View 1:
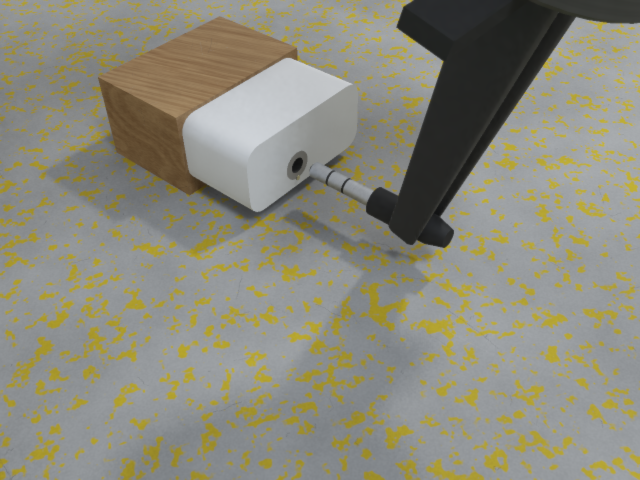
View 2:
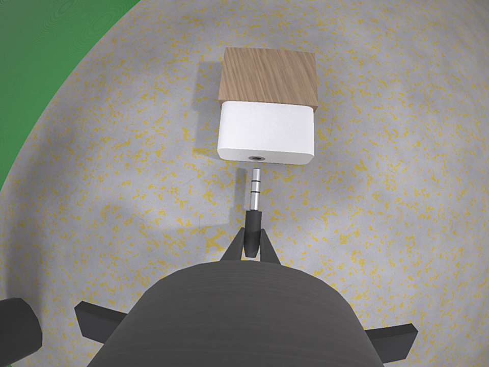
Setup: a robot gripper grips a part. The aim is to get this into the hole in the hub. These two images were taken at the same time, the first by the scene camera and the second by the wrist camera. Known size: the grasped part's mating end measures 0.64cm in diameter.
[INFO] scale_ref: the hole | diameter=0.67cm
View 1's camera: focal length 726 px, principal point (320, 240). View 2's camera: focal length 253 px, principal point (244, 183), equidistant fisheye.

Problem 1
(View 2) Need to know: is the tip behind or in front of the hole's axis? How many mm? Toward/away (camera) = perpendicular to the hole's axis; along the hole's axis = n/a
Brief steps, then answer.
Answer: View 2: tip at (256, 168), hole at (256, 158)
View 1: tip at (313, 168), hole at (297, 165)
Let g be the gap along the axis, d the offset away from view 2's camera, and s the offset to the right in view 2
s ≈ 0.5 mm
In view 2 it looks 7.0 mm out along the axis: 0.97 g + 0.26 d = 7.0
In view 1 it looks -1.6 mm across the axis (down is positive): 0.7 d - 0.72 s = -1.6
Solving: g = 7.7 mm, d = -1.8 mm
So: in front, 1.8 mm
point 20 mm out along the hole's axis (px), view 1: (336, 185)
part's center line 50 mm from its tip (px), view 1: (420, 224)
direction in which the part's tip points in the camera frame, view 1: [-0.76, -0.44, 0.47]
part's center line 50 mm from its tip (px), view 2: (251, 240)
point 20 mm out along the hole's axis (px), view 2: (255, 186)
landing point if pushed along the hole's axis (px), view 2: (257, 157)
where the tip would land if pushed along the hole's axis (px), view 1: (298, 161)
